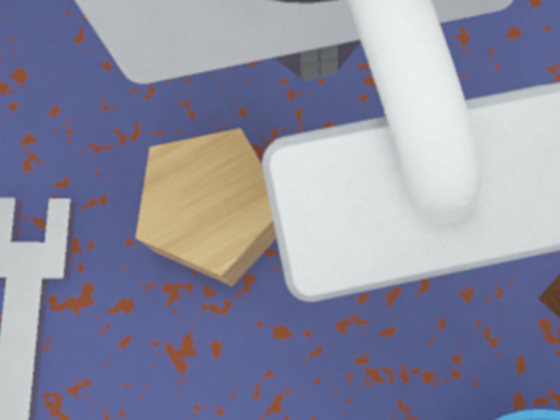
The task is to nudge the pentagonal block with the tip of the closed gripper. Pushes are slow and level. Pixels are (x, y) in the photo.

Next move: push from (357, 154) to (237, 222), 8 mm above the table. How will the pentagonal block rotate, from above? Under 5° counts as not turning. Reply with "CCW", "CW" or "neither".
CW
